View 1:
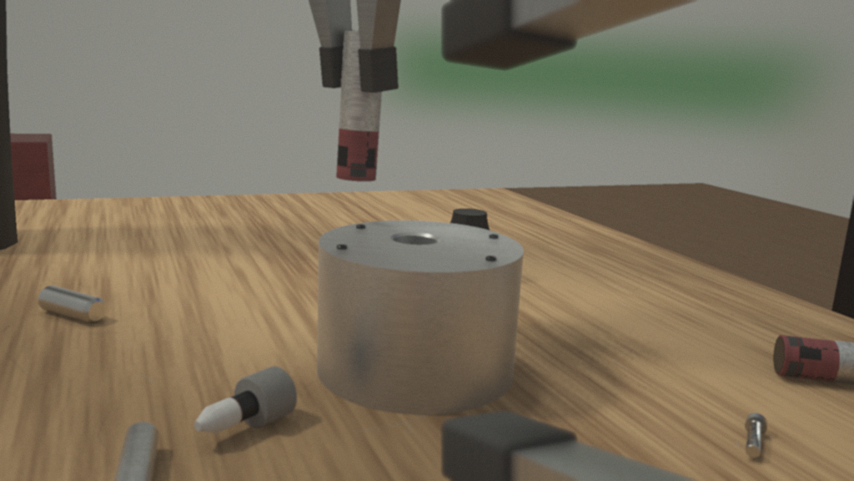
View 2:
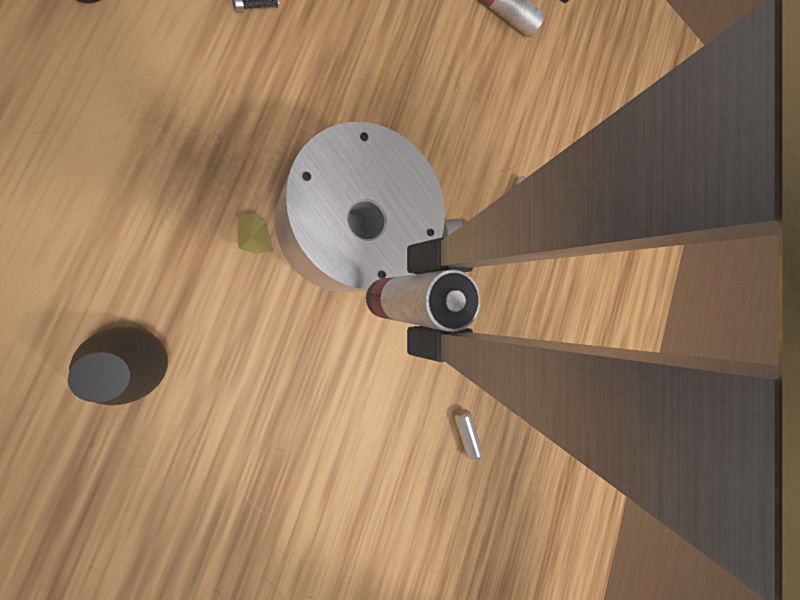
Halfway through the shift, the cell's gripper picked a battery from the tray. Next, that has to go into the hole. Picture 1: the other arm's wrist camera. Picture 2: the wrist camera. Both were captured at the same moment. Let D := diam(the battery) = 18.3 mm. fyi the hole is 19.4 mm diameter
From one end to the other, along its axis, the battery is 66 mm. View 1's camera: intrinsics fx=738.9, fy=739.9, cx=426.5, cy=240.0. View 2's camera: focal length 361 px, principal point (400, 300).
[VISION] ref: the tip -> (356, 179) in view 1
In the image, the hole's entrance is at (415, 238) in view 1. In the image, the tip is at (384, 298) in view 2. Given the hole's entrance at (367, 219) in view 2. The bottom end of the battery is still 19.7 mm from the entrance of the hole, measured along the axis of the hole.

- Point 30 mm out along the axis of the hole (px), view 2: (390, 205)
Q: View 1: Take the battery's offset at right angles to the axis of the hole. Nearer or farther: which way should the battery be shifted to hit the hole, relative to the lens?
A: Nearer
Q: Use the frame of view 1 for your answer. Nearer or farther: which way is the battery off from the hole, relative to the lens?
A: Farther
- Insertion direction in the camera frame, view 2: [-0.41, 0.00, 0.91]
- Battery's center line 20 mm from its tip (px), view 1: (358, 135)
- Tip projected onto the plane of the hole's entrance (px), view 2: (370, 298)
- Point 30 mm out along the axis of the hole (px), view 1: (418, 169)
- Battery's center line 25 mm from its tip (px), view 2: (404, 298)
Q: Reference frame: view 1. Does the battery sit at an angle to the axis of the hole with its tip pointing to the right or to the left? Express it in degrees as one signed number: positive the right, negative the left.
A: -2
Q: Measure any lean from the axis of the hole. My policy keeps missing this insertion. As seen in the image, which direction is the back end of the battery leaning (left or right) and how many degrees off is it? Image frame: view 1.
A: Right, 2 degrees
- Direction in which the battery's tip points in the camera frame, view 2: [-0.35, -0.02, 0.94]
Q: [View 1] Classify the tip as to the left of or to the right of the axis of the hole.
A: Left
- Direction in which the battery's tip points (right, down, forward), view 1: [-0.08, 0.98, 0.19]
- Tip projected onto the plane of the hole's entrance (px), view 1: (354, 221)
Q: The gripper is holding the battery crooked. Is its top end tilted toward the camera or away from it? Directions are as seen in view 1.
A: away
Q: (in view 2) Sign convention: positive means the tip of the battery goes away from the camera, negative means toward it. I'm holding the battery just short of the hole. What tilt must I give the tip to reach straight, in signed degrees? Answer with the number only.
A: -3
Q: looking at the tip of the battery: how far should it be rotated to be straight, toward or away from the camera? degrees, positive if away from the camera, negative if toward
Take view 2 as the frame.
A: -3°
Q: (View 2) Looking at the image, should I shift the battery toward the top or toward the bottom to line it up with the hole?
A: Shift it toward the top of the image.
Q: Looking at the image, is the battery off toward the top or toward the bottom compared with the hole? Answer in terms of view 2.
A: It's off toward the bottom of the image.
